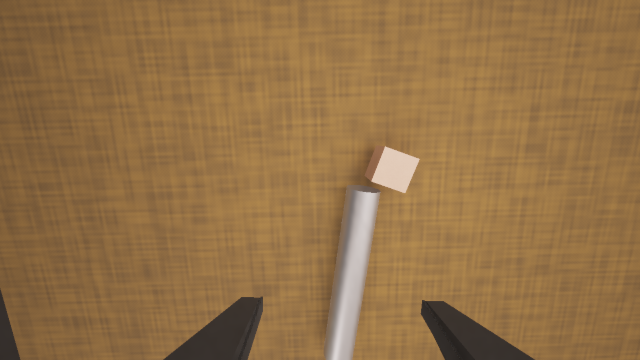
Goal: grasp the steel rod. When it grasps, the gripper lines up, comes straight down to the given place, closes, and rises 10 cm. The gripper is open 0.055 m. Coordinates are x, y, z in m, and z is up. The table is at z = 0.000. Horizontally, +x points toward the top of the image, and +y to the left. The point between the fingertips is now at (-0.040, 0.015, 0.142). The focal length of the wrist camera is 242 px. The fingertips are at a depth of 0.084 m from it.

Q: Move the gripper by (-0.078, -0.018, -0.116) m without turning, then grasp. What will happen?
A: It slips out of the fingers as they lift.

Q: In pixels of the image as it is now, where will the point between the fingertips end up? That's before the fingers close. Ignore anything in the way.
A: (348, 293)
